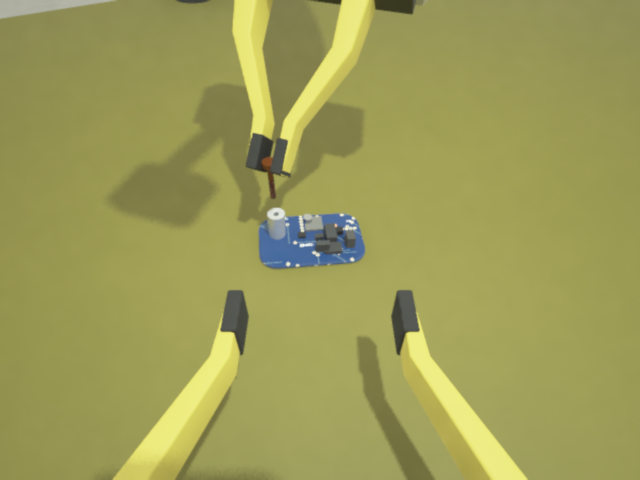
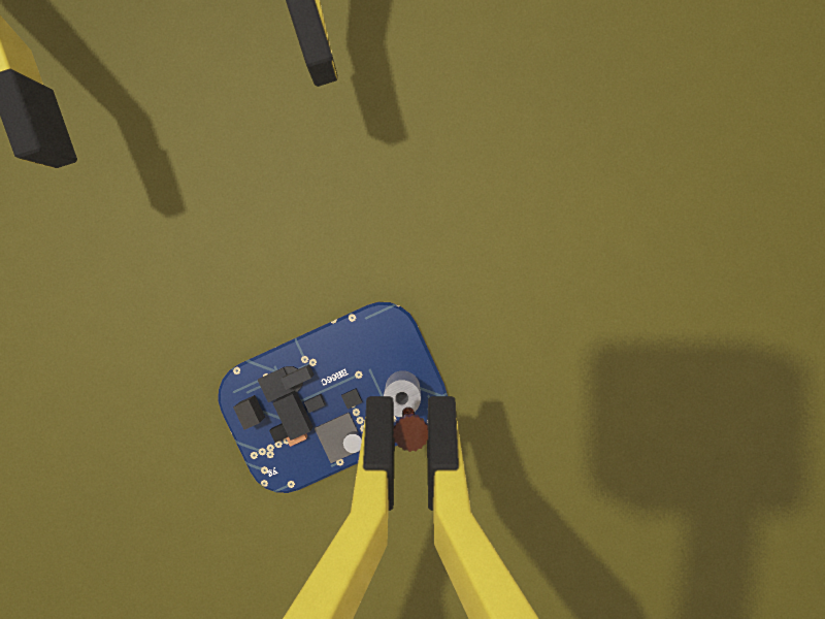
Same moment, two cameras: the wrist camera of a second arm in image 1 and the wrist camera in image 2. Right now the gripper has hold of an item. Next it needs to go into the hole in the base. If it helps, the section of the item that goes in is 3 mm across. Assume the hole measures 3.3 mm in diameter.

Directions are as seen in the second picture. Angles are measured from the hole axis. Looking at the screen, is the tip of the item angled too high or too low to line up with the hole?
Too low
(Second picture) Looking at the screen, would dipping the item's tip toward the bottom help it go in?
No
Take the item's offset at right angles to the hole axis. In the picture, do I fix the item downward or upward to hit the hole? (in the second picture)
Fix it upward in the picture.
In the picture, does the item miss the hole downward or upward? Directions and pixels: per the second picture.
It misses downward in the picture.
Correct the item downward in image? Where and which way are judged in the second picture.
No
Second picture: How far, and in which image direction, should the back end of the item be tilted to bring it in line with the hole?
2° to the left
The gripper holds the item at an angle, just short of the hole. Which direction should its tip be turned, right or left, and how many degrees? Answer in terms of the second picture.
Right, 2 degrees
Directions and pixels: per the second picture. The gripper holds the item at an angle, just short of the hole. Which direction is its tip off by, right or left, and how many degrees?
Left, 2 degrees
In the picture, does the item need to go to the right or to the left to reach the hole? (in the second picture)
It needs to go to the left.
